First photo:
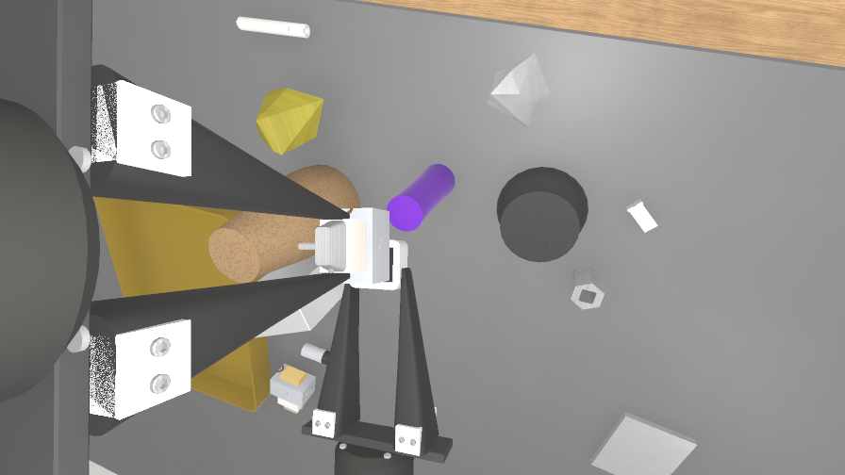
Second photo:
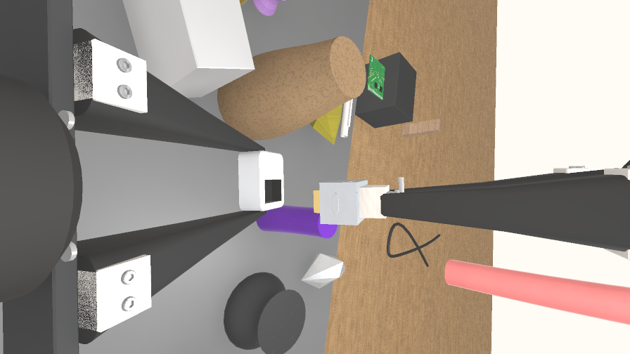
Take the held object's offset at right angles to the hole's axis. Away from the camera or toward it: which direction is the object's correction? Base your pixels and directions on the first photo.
Away from the camera.
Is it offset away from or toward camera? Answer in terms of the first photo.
Toward
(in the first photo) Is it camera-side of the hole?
Yes.
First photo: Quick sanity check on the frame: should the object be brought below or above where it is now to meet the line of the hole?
Below
